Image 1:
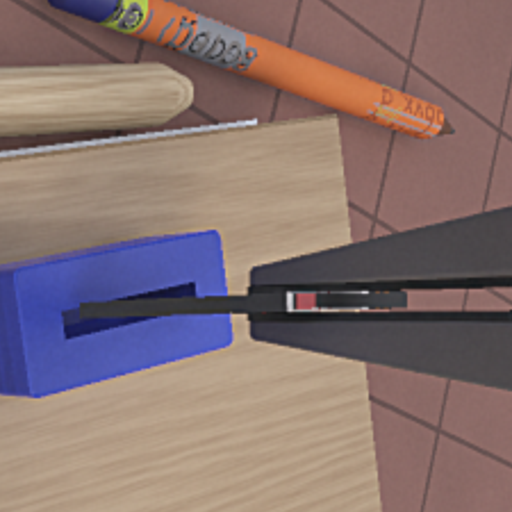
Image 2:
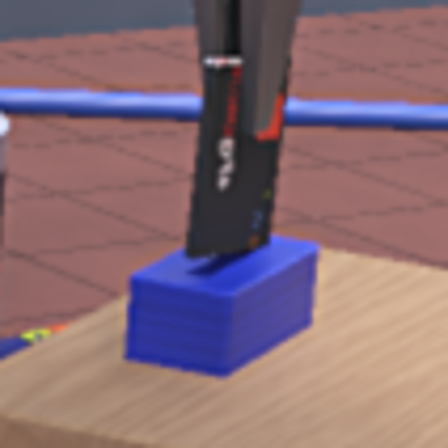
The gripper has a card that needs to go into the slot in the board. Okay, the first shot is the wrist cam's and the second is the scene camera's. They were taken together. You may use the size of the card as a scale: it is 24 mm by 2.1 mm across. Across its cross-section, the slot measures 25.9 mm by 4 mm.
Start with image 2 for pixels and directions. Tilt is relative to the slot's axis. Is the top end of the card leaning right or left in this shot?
Right.

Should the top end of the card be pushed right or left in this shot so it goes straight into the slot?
Left.

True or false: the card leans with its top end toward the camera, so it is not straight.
False

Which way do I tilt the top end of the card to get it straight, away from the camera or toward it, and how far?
Toward the camera, 4.5 degrees

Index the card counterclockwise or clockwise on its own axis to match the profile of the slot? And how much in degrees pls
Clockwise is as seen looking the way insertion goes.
counterclockwise, 8.9°

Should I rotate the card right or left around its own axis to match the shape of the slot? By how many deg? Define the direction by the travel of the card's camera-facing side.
right, 8.9°

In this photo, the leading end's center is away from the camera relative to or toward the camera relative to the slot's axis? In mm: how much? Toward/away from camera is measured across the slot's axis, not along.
0 mm
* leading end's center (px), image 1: (139, 309)
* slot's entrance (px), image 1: (132, 309)
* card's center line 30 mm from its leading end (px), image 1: (336, 301)
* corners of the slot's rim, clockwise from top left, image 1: (61, 311), (194, 281), (198, 307), (65, 340)
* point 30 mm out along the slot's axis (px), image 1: (314, 305)
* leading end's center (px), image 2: (227, 252)
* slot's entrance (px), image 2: (226, 259)
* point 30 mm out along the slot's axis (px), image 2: (241, 77)
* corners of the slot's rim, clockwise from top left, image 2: (184, 273), (244, 241), (267, 245), (207, 277)
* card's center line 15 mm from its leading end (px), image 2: (237, 160)
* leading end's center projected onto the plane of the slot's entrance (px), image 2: (226, 259)
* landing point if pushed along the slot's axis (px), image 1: (133, 309)
